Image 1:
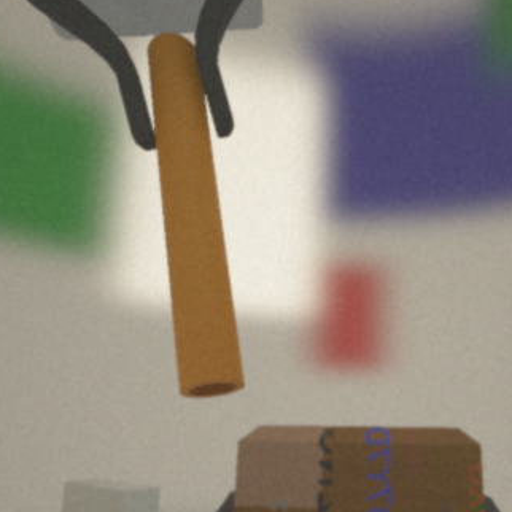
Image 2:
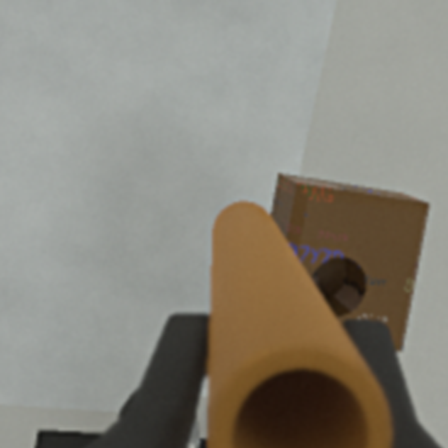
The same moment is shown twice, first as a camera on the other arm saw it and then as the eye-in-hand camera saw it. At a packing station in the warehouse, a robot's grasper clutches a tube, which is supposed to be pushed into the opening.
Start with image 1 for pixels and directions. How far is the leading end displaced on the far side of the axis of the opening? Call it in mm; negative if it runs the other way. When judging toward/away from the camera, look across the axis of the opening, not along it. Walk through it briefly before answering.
Image 1: leading end at (213, 389), opening at (338, 430)
Image 2: leading end at (243, 233), opening at (338, 286)
Let g be the gap along the axis, d the offset away from image 1's camera, and s the offset to the right in image 1
s ≈ -22.4 mm
In image 1 it looks 7.4 mm out along the axis: 1.0 g - 0.06 d - 0.01 s = 7.4
In image 2 it looks 3.5 mm across the axis (down is positive): -0.74 d - 0.67 s = 3.5
Solving: g = 8.1 mm, d = 15.6 mm
Final answer: +15.6
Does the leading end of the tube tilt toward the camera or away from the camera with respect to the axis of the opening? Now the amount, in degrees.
5 degrees toward
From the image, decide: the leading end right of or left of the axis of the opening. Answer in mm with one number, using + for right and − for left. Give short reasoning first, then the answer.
Leading end at (213, 389), opening at (338, 430)
Gap along the axis ≈ 8.1 mm
Pushed straight in, it lands at (209, 432)
Its miss has a component of 128.3 px left
Scale that way ≈ 5.73 px/mm
Offset = 128.3 / 5.73 = 22.4 mm
Final answer: -22.4
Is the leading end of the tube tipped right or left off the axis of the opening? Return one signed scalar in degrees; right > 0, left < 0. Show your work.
Leading end at (213, 389)
50 mm back along its center line: (187, 175)
If it were straight, that would be at (231, 163)
The difference has a component of 45.6 px left
At about 4.68 px/mm, that's 45.6 / 4.68 = 9.7 mm
Its tail end leans asin(9.7 / 50) = 11° that way, so its leading end points right
Final answer: +11
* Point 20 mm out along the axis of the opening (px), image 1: (340, 313)
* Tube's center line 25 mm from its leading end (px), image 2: (251, 258)
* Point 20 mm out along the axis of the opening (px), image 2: (379, 320)
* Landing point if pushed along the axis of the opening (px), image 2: (234, 223)
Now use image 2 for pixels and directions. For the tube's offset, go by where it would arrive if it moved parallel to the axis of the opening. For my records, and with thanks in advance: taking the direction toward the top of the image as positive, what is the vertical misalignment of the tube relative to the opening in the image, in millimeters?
+14.9 mm
